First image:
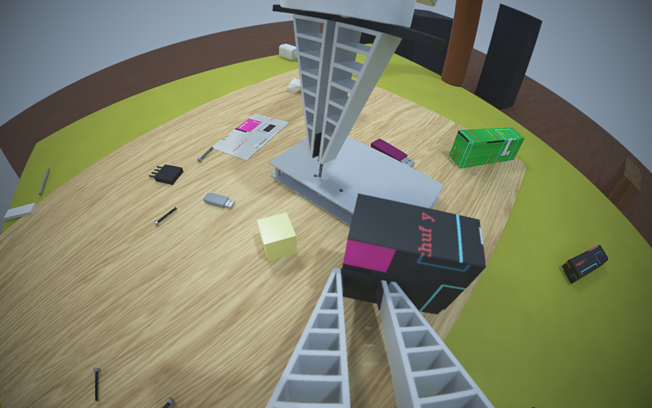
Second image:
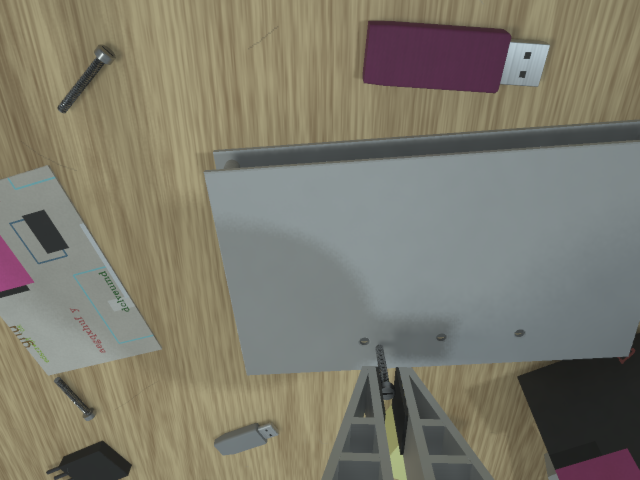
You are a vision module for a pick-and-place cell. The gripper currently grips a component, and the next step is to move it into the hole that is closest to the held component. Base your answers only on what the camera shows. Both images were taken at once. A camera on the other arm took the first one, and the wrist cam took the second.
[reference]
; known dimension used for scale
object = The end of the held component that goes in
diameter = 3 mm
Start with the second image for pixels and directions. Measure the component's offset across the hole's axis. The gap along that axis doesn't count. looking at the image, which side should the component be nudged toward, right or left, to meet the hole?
left

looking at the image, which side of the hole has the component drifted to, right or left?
right

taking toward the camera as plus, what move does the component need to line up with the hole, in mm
+1.2 mm

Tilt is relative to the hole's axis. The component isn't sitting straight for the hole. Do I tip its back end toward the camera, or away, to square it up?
Away
